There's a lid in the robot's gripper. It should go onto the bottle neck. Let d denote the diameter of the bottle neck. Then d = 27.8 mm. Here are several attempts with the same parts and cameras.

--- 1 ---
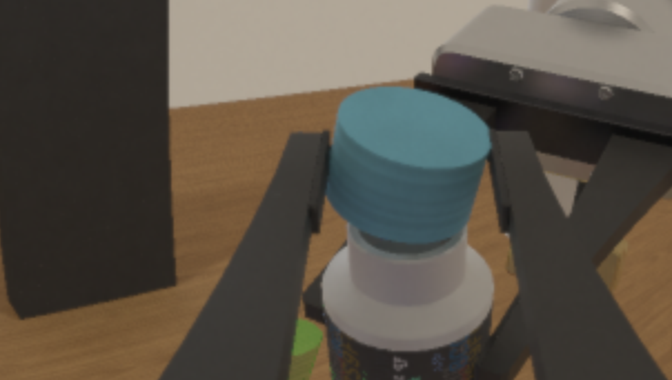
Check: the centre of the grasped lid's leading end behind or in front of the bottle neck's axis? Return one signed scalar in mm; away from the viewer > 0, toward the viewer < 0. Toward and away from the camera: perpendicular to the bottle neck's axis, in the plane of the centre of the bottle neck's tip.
2.4
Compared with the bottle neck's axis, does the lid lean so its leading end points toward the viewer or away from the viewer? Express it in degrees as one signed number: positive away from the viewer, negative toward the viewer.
0
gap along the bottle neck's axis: 5.8 mm

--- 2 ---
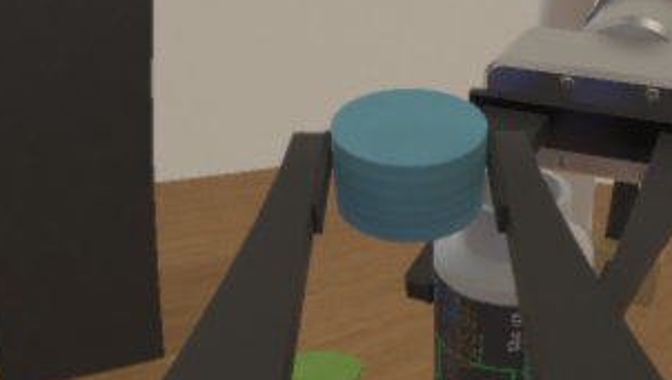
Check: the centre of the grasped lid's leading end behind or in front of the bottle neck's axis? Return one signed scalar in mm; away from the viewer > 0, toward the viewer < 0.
-15.4
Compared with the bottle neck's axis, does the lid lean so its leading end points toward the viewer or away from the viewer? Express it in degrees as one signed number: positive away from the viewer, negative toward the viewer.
5
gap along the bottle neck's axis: 5.6 mm

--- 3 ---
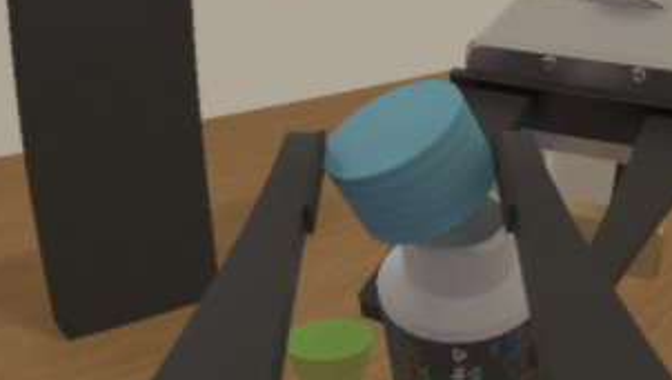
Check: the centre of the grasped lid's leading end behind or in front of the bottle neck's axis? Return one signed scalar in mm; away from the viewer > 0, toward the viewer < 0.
-1.4
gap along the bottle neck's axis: 8.8 mm

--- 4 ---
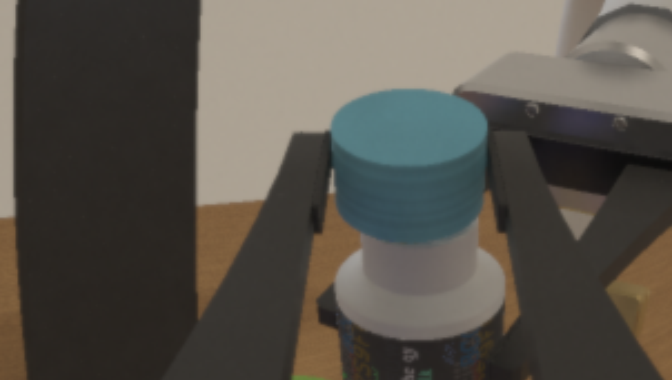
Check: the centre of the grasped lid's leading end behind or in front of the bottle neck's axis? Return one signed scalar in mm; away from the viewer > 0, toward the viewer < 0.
-2.3
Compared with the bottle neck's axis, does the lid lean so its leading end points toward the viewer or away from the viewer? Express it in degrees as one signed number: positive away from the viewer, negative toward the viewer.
8
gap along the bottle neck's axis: 5.9 mm

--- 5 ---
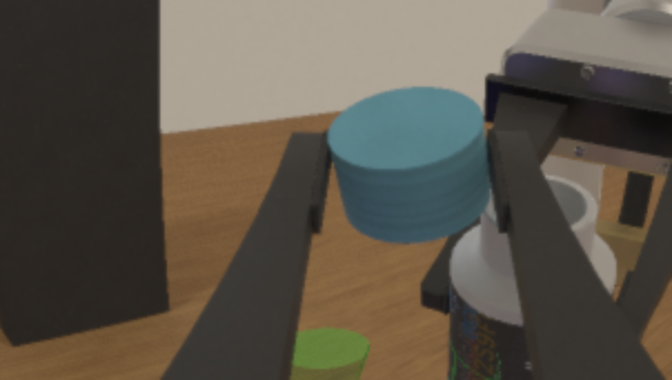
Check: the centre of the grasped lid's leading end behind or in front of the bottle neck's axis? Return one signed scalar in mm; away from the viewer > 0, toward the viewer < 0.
-6.3
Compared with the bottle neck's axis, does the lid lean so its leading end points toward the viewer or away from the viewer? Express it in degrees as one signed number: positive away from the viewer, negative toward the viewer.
4
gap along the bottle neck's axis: 4.5 mm

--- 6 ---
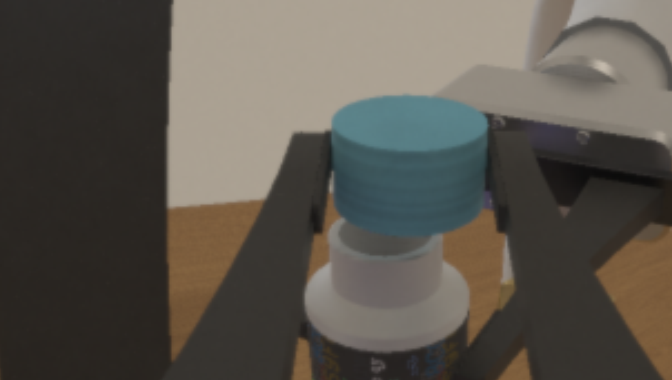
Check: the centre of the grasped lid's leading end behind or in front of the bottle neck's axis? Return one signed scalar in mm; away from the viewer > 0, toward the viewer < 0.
-8.5
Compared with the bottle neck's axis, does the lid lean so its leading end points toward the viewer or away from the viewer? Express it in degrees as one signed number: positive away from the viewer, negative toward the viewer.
0
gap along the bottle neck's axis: 12.9 mm
